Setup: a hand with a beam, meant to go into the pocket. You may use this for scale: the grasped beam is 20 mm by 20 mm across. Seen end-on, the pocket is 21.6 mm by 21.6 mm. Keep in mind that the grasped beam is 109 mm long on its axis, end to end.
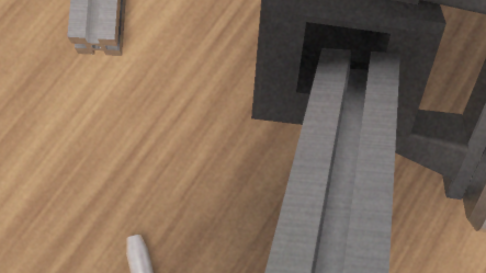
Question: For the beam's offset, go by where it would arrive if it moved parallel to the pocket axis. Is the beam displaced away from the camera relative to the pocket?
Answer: Yes

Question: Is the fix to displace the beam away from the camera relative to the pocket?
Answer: No

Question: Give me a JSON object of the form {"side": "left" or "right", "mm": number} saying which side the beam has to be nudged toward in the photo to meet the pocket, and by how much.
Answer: {"side": "left", "mm": 4.4}

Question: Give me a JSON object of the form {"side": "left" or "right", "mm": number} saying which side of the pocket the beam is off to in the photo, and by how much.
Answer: {"side": "right", "mm": 4.4}

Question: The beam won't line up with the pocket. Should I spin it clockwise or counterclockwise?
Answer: Spin it 9° clockwise.

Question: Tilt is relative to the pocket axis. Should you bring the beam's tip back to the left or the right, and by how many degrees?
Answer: The left, 7°

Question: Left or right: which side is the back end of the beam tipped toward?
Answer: Left

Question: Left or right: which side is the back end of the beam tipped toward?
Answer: Left
